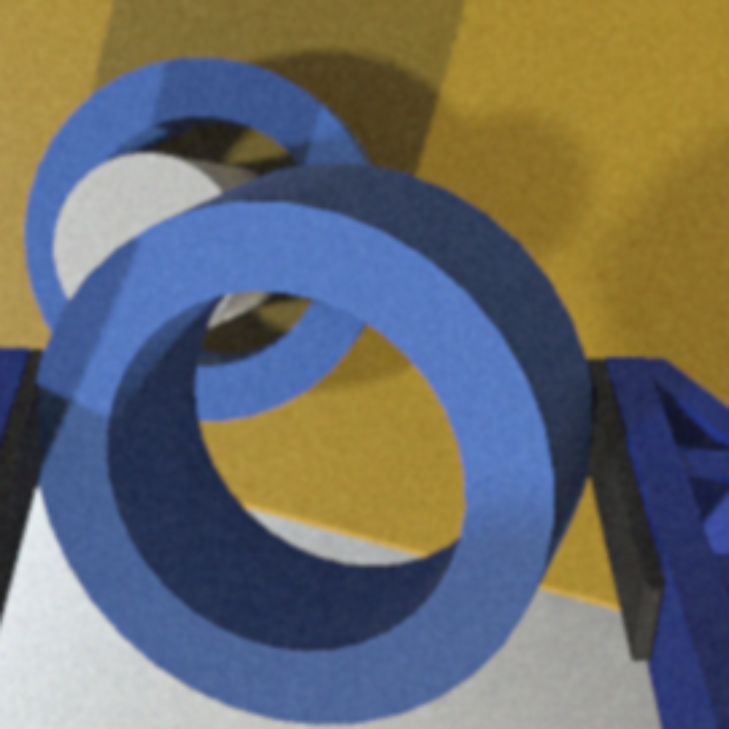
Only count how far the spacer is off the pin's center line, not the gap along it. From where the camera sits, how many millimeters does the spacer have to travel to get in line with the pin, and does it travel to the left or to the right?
18 mm, to the left
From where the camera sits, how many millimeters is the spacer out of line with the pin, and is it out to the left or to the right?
18 mm, to the right
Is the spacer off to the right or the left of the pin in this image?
The right
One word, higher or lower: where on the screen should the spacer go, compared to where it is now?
higher
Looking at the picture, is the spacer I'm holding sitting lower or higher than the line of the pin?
lower
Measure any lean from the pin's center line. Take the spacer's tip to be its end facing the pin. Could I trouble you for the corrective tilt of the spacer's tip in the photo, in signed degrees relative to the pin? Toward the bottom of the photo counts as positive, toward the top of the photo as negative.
+11°
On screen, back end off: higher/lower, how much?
Lower, 11°
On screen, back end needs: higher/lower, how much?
Higher, 11°
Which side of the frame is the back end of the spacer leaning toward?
Left
